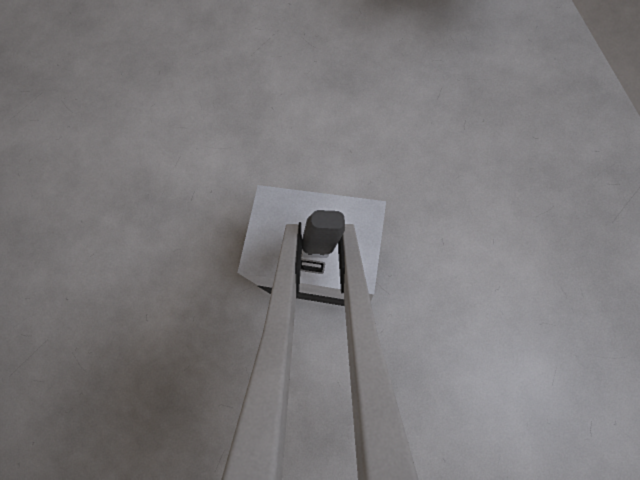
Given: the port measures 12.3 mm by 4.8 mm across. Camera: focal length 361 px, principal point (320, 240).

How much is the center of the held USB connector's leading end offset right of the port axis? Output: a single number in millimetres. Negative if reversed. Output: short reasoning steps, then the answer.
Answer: Bottom at (314, 252), port at (311, 266)
Gap along the axis ≈ 18.0 mm
Pushed straight in, it lands at (318, 261)
Its miss has a component of 7.2 px right
Scale that way ≈ 1.99 px/mm
Offset = 7.2 / 1.99 = 3.6 mm
Answer: 3.6
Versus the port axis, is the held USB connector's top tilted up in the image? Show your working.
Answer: Bottom at (314, 252)
30 mm back along its center line: (323, 231)
If it were straight, that would be at (307, 233)
The difference has a component of 2.2 px up in the image
At about 2.55 px/mm, that's 2.2 / 2.55 = 0.9 mm
Its top leans asin(0.9 / 30) = 2° that way, so its bottom points down in the image
Answer: yes
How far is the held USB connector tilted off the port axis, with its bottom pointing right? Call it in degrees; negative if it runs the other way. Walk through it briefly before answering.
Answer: Bottom at (314, 252)
30 mm back along its center line: (323, 231)
If it were straight, that would be at (307, 233)
The difference has a component of 15.8 px right
At about 2.65 px/mm, that's 15.8 / 2.65 = 6.0 mm
Its top leans asin(6.0 / 30) = 12° that way, so its bottom points left
Answer: -12
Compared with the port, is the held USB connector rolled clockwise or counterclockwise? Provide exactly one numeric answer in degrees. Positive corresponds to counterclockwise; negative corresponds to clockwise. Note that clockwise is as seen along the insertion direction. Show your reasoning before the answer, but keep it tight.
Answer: Across its bottom, its midline runs from (301, 252) to (327, 253)
Matched to the port, that would run from (301, 250) to (327, 255)
So it's rolled about 10° counterclockwise
Answer: 10
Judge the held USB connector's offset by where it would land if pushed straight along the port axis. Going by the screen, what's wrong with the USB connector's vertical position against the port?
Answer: It's high
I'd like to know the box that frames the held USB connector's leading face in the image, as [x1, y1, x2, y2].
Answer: [301, 247, 327, 258]
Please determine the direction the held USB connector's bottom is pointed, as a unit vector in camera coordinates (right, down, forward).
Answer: [-0.12, 0.30, 0.95]
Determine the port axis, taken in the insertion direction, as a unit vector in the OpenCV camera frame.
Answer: [0.08, 0.27, 0.96]
